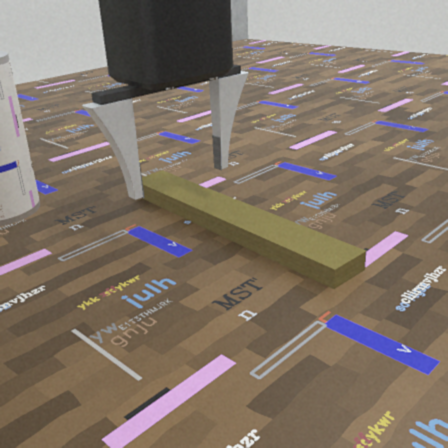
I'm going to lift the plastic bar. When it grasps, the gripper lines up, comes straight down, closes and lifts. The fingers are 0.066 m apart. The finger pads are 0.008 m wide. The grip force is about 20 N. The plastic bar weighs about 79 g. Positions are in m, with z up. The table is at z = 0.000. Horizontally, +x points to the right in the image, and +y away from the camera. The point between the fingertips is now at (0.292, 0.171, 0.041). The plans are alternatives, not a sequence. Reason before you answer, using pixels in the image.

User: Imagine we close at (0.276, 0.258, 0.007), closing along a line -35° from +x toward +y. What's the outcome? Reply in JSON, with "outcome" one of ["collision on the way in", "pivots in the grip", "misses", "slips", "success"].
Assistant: Open fingertips: (144, 175) and (203, 189)
Their height above the table: 0.007 m
Way in: clear.
The fingers overlap it by 0.006 m from their tips.
They meet a corner or a slope.
That's too steep for friction to hold.
Answer: {"outcome": "slips"}

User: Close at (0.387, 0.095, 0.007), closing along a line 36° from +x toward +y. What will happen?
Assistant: Open fingertips: (295, 297) and (375, 258)
Their height above the table: 0.007 m
Way in: clear.
The fingers overlap it by 0.006 m from their tips.
Width at the pads: 0.030 m
Once gripped, the pads press on it head-on.
Weight: about 79 g
Center of mass: (231, 218), 0.105 m horizontally from the middle of where it's gripped
The pads can hold that.
Answer: It's held firmly, and lifts cleanly.

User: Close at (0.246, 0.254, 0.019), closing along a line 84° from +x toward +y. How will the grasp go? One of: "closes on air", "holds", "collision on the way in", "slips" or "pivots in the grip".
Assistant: Open fingertips: (124, 186) and (144, 158)
Their height above the table: 0.019 m
Way in: clear.
Between the pads: nothing. They close 0.006 m short of it.
Answer: closes on air
